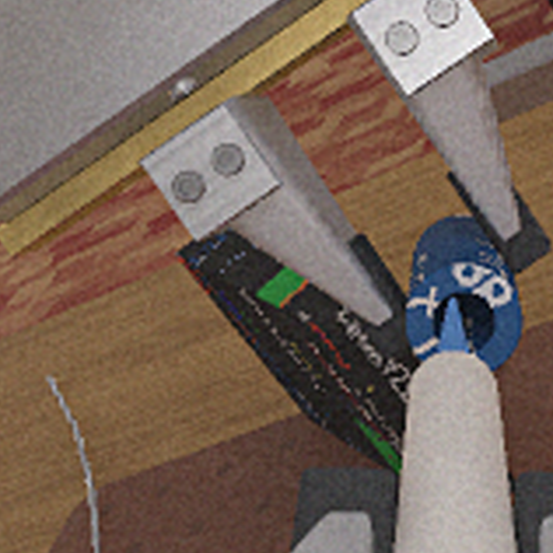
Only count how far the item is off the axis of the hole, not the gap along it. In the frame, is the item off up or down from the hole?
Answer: up
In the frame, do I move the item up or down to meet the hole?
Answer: down
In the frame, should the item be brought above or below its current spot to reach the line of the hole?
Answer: Below
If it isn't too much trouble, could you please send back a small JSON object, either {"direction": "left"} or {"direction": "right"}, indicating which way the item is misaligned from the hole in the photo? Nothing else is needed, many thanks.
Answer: {"direction": "left"}
